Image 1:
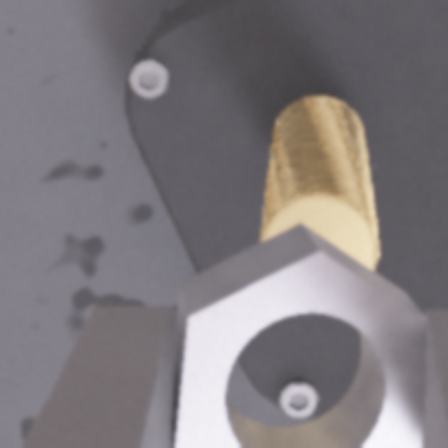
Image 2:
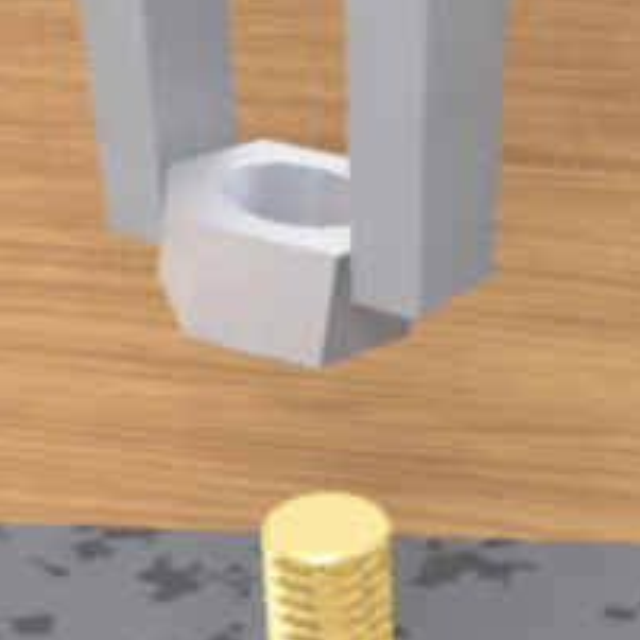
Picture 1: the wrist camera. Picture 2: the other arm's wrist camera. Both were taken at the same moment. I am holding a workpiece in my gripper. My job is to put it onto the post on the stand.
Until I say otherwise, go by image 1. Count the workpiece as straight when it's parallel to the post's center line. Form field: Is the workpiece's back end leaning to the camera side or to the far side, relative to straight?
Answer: The back end leans 6° to the camera side.
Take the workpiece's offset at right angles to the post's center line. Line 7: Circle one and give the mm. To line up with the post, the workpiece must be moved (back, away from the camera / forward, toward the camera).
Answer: Forward, toward the camera, 1 mm
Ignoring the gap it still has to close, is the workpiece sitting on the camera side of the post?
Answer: No
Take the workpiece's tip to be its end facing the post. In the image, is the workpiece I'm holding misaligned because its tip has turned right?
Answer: No
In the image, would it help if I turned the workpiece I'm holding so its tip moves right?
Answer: Yes
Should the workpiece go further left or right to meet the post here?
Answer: right
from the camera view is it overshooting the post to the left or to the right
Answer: to the left
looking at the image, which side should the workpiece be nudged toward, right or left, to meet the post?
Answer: right
